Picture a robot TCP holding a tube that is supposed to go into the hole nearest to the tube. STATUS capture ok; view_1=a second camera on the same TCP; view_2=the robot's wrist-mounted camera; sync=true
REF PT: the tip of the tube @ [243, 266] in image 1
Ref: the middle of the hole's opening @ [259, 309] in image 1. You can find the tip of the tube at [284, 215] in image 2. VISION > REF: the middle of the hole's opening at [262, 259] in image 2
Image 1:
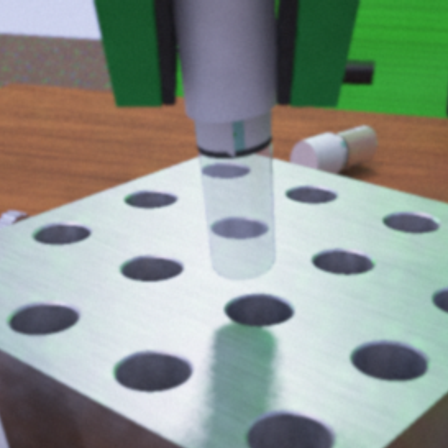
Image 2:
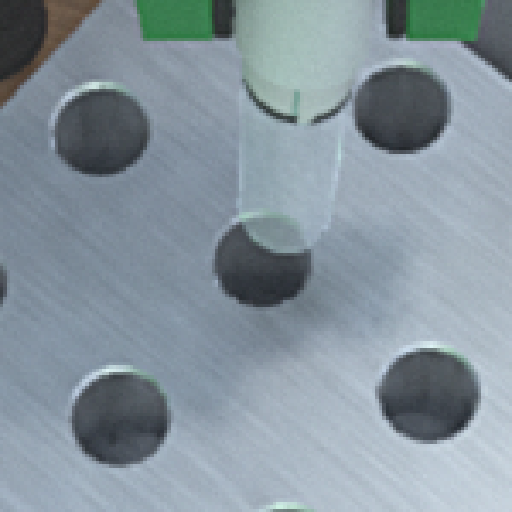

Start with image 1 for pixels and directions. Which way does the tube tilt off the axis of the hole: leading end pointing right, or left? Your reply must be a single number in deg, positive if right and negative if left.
+6

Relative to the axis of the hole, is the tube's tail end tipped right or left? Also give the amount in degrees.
6° left

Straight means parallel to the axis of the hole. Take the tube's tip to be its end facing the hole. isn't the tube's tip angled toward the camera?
no

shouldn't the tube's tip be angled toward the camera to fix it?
yes
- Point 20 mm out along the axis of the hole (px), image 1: [264, 189]
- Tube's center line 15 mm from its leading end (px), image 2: [294, 108]
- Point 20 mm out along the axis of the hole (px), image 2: [253, 137]
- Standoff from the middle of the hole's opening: 7.9 mm
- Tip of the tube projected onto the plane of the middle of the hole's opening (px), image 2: [285, 258]
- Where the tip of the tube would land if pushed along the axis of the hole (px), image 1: [243, 309]
